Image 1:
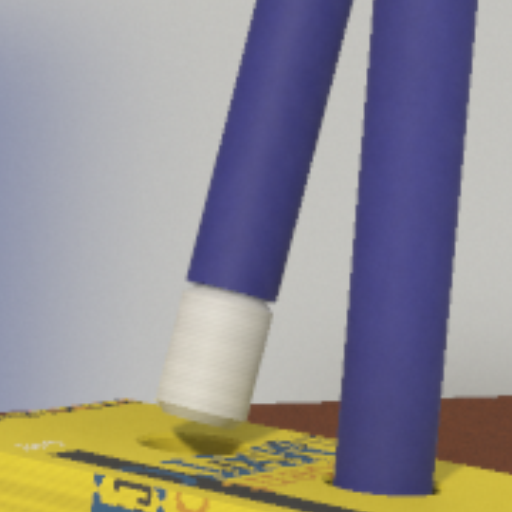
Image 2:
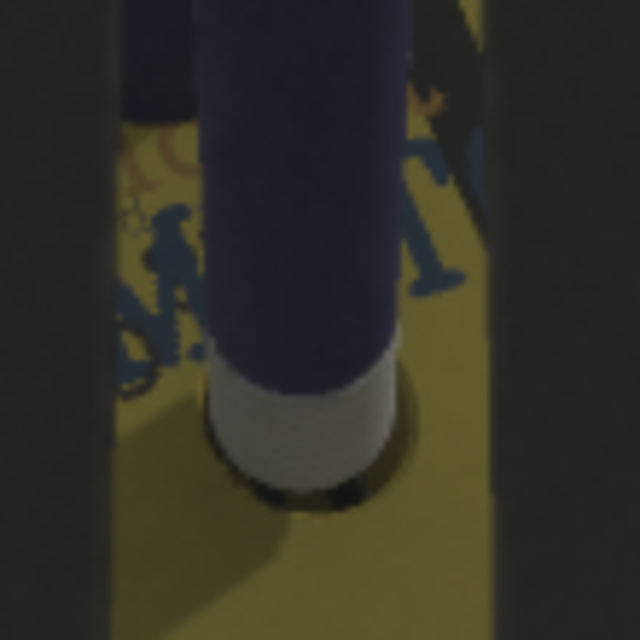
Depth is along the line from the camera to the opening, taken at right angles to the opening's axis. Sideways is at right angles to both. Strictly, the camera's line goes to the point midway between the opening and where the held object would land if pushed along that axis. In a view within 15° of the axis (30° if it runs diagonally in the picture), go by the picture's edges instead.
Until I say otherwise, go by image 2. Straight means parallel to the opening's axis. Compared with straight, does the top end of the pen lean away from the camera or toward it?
toward
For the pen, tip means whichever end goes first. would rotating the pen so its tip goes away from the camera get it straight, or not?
no
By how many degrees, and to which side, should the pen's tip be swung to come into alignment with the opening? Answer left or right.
11 degrees, left
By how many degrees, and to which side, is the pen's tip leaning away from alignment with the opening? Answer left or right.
11 degrees, right
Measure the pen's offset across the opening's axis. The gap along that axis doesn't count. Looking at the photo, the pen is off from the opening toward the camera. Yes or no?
Yes
